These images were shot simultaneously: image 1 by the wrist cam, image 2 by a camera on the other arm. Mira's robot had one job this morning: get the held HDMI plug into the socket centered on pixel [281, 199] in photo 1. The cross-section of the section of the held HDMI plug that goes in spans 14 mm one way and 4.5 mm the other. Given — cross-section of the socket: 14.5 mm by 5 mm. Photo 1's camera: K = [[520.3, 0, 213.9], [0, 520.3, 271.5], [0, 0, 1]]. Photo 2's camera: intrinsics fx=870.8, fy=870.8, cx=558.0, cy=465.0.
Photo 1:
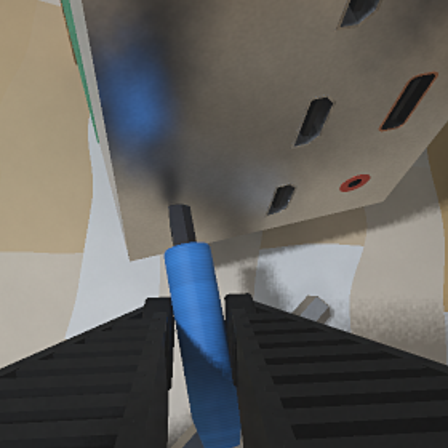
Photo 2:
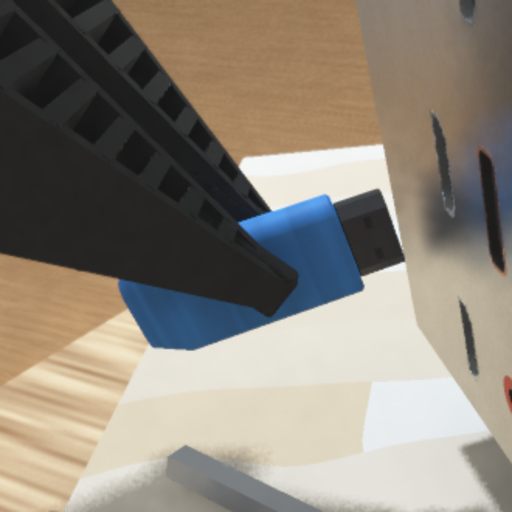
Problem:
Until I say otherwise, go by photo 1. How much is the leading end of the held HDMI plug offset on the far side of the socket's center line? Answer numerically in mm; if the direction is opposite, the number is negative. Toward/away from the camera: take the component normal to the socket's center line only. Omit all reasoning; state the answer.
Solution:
-18
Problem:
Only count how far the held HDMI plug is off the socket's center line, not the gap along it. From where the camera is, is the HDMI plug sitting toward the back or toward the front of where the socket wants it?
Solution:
front
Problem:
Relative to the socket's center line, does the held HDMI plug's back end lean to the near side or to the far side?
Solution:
Far side
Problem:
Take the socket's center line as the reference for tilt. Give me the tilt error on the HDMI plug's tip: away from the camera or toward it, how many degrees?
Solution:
Toward the camera, 6°
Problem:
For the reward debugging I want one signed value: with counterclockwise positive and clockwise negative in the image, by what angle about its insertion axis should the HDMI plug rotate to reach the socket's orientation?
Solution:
-3°
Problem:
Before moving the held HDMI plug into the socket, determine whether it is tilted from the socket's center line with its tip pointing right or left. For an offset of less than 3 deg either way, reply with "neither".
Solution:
Right
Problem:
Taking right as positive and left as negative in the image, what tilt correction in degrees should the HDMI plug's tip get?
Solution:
-7°
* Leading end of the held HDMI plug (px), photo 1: [179, 214]
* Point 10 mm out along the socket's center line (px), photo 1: [294, 235]
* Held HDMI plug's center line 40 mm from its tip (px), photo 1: [213, 402]
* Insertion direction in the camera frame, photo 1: [-0.28, -0.90, 0.32]
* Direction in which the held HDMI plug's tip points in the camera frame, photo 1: [-0.19, -0.96, 0.20]
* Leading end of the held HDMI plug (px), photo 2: [393, 226]
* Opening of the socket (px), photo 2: [469, 342]
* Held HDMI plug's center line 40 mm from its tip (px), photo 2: [183, 299]
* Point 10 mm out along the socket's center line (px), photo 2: [415, 358]
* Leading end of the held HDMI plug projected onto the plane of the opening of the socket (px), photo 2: [411, 222]
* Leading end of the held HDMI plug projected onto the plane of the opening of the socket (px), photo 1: [175, 200]
